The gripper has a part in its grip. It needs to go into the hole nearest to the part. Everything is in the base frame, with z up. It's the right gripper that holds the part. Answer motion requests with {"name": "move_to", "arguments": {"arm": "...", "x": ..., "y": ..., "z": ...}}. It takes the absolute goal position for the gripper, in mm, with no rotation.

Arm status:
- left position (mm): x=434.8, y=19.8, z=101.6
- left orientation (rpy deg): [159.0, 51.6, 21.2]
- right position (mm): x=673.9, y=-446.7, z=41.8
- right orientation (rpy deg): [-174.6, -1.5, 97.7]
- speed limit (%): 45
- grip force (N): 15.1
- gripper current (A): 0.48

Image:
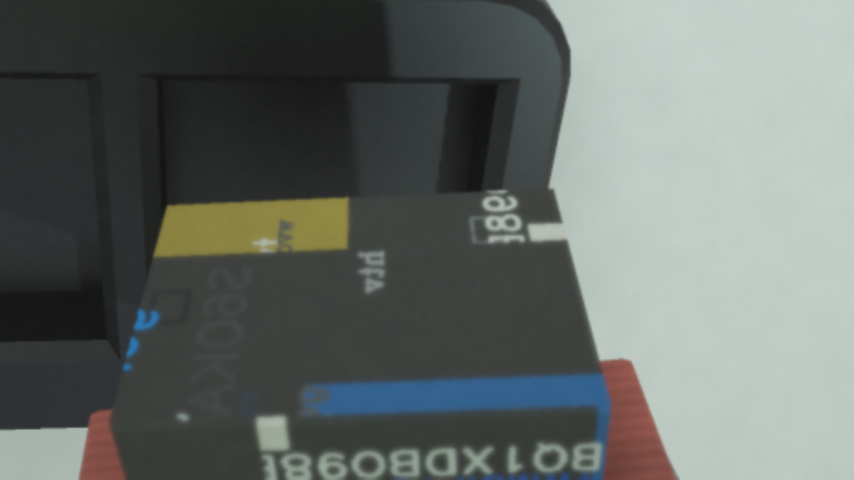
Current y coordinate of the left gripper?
19.8 mm

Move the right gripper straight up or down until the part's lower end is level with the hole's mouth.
{"name": "move_to", "arguments": {"arm": "right", "x": 673.9, "y": -446.7, "z": 21.6}}

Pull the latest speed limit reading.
45%
